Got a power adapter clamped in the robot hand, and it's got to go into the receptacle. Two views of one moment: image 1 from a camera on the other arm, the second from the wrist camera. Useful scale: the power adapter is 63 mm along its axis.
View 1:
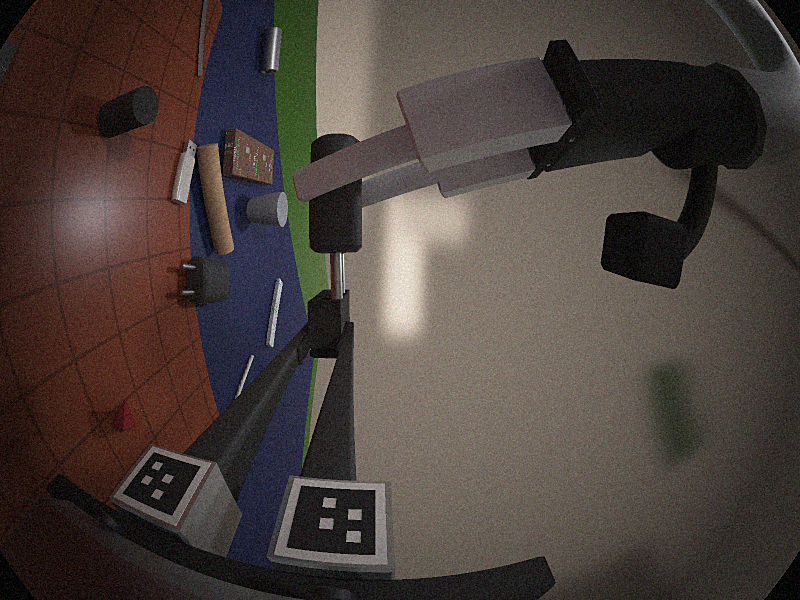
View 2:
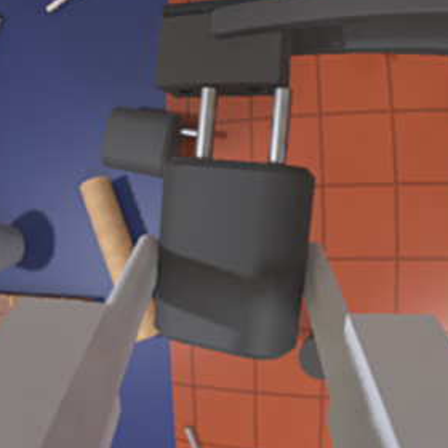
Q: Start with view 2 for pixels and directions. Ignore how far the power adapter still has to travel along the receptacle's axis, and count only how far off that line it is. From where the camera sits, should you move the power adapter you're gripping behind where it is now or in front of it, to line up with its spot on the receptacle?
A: Behind

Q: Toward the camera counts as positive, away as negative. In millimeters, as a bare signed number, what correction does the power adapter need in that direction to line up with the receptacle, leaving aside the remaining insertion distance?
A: -7

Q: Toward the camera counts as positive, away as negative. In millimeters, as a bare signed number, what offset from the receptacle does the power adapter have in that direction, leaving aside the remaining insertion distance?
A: 7

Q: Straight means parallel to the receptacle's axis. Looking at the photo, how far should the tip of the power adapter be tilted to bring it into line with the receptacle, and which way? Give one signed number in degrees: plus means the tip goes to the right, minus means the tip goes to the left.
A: -1.6°

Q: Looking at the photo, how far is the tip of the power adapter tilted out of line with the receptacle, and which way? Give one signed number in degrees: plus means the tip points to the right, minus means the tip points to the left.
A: 1.6°

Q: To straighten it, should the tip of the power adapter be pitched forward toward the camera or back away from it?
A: The tip should be pitched back away from the camera.

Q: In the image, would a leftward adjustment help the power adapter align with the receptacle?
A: Yes
